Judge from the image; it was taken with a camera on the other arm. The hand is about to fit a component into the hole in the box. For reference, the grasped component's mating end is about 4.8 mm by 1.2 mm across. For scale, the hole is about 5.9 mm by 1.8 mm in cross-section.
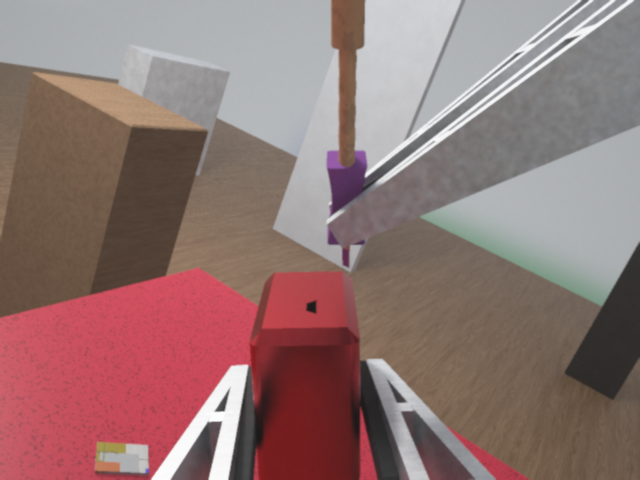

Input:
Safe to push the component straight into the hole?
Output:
No. Tilt the component's back end 13 degrees further from the camera, pivoting on its tip. Move the component 6.1 mm to the left and 5.1 mm nearer to the camera. Then slide it straight in.
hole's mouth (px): (311, 306)
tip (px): (345, 260)
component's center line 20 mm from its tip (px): (346, 155)
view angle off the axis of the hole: 66 degrees

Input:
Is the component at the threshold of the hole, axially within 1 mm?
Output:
no
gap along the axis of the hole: 6.4 mm
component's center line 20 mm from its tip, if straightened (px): (344, 148)
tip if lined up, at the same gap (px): (310, 271)
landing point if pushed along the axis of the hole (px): (346, 294)
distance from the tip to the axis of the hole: 8.0 mm
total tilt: 13 degrees
